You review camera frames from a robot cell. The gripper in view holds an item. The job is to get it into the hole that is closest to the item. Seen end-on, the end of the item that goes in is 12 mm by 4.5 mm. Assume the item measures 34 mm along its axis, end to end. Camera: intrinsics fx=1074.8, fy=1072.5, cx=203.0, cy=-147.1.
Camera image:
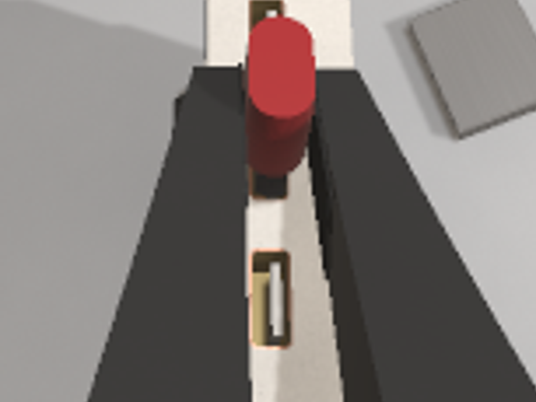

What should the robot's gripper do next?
It's lined up and straight, so slide it straight in.
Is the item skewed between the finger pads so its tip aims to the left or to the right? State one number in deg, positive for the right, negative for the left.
0
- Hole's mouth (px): [268, 156]
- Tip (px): [268, 156]
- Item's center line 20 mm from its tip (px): [275, 106]
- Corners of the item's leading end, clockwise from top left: [253, 118], [282, 119], [284, 195], [254, 195]
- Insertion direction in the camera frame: [0.00, 0.58, 0.82]
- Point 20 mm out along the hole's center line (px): [275, 107]
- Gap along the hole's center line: 0.2 mm
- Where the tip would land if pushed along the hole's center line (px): [268, 156]
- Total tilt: 0°
